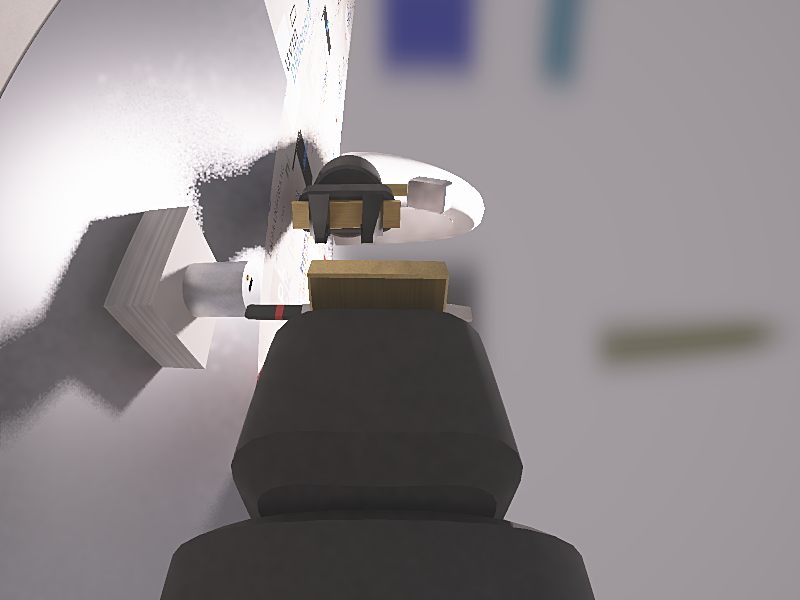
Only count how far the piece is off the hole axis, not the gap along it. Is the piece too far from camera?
No
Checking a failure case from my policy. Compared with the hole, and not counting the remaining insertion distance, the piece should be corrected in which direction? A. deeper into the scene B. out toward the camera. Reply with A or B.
A
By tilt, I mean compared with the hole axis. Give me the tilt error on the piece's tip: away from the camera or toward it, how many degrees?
Toward the camera, 2°
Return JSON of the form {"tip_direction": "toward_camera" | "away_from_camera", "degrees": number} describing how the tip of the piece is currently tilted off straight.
{"tip_direction": "toward_camera", "degrees": 2}
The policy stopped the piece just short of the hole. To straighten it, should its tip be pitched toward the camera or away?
Its tip should be pitched away from the camera.
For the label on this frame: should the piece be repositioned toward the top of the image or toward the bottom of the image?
Top
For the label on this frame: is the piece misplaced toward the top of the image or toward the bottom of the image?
Bottom
